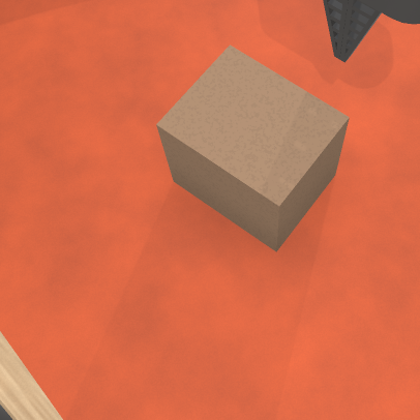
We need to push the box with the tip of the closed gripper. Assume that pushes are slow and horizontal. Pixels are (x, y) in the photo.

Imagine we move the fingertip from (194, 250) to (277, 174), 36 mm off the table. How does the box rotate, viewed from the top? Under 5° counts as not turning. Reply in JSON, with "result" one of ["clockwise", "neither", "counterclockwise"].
{"result": "counterclockwise"}
